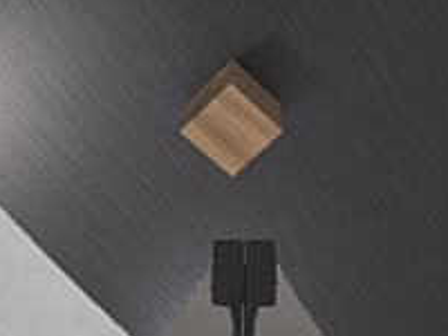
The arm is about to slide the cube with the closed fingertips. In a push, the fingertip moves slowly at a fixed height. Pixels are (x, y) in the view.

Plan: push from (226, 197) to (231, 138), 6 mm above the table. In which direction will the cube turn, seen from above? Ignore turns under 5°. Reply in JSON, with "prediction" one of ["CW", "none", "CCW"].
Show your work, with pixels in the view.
In the view, it goes mostly up.
The center of mass is at (232, 116). Projected to the push's height, it's at (232, 108).
The push's line passes through the center of mass.
Pushing up, through the center of mass, slides it with almost no turn.
Answer: {"prediction": "none"}
